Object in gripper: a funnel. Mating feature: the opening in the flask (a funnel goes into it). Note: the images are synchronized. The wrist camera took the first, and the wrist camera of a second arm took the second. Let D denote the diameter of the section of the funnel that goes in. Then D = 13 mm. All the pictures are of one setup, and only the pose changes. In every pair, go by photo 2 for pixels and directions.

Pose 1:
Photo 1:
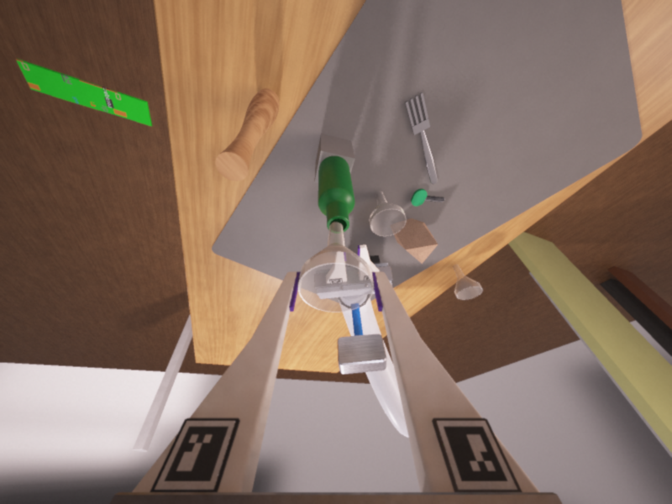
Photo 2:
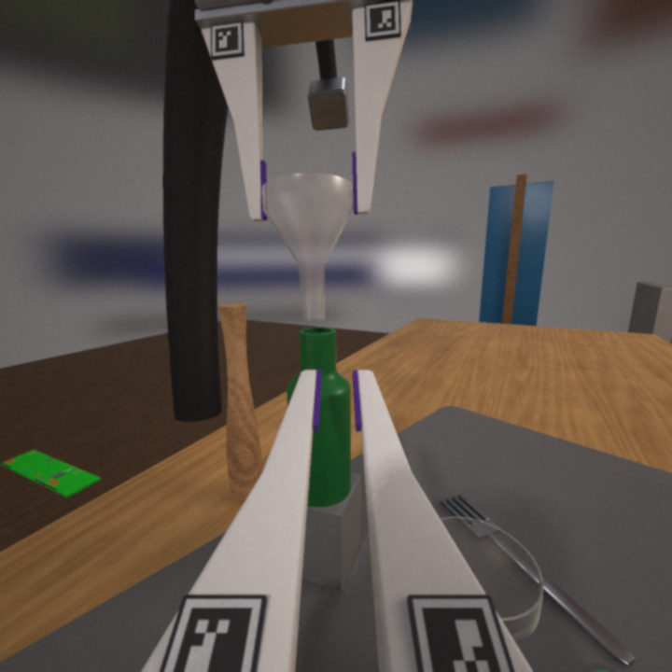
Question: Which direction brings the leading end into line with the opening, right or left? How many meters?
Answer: right, 0.0016 m
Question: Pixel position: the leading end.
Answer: [314, 320]

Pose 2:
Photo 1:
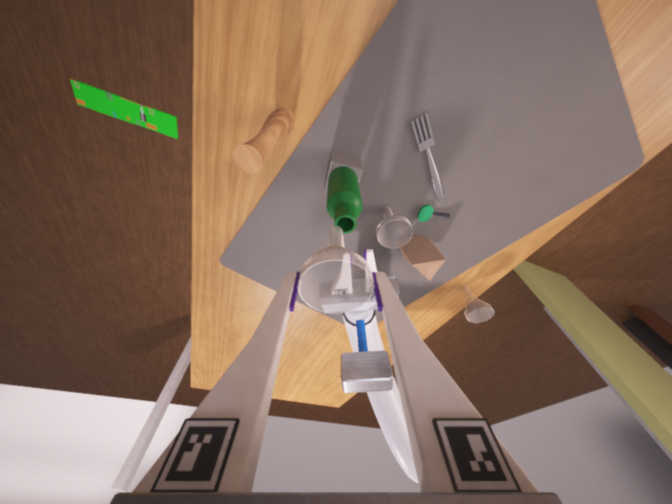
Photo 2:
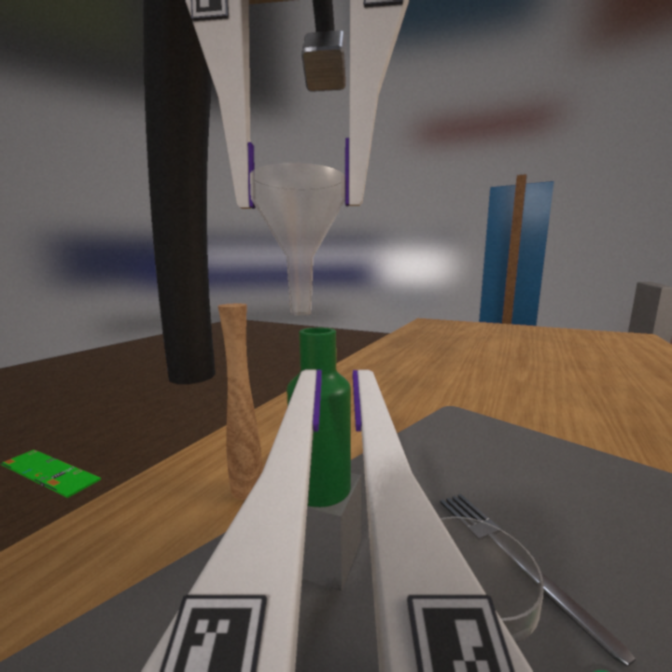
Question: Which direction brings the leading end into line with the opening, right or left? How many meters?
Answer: right, 0.0081 m
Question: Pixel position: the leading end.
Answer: [301, 314]

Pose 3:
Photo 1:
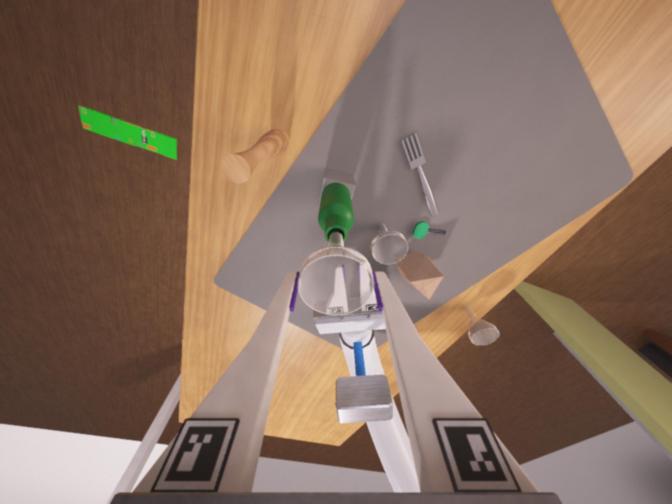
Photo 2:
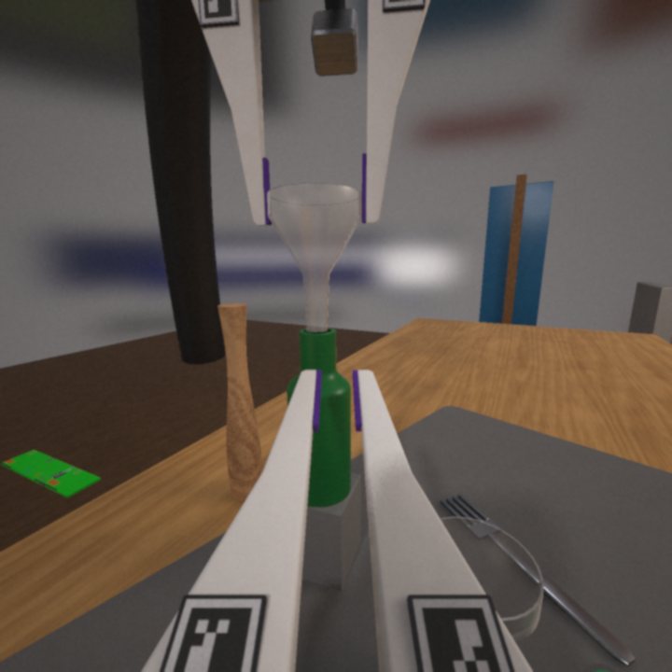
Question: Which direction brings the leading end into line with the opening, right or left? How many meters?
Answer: right, 0.0003 m
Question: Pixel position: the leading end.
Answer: [317, 330]
